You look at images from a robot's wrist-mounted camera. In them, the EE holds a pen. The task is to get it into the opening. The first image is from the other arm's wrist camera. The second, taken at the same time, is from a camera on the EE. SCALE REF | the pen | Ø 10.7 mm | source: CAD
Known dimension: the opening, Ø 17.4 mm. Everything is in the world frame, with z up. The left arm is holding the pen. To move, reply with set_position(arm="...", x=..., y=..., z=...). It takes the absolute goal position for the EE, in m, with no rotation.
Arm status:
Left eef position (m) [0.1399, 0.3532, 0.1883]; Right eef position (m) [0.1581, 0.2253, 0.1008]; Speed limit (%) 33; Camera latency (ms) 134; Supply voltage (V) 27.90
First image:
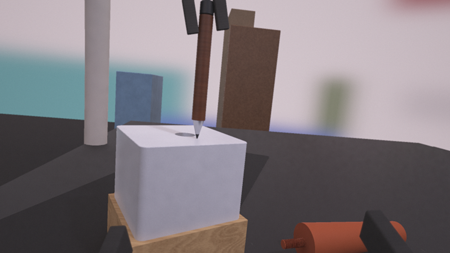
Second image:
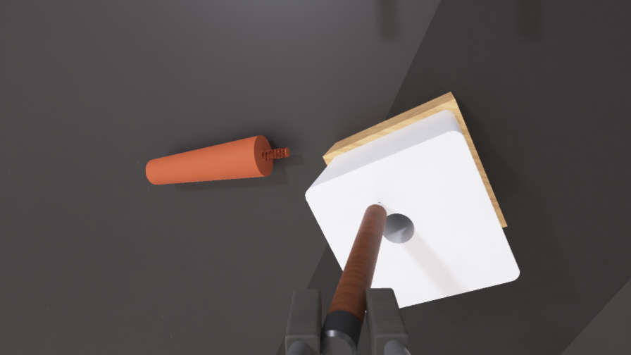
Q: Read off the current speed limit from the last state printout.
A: 33%

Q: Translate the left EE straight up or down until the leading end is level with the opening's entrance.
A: set_position(arm="left", x=0.1399, y=0.3532, z=0.1882)

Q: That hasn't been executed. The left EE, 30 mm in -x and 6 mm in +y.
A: set_position(arm="left", x=0.1099, y=0.3592, z=0.1883)
